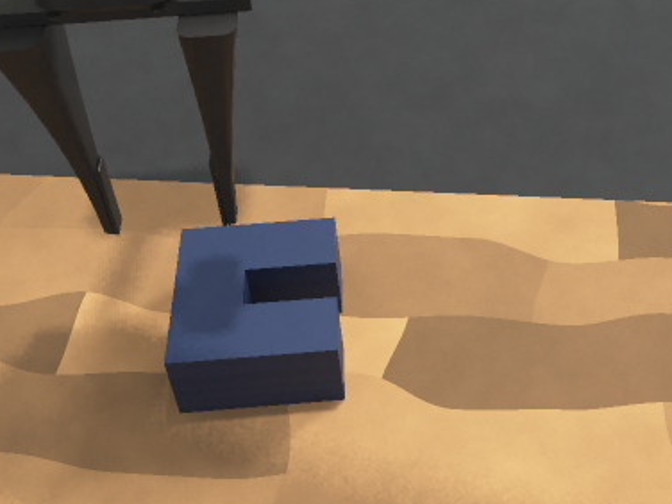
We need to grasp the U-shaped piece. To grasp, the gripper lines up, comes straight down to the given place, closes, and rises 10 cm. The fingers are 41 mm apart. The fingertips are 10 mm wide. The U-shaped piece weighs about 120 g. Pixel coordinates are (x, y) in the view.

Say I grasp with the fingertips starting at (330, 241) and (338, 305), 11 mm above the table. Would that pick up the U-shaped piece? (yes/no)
yes
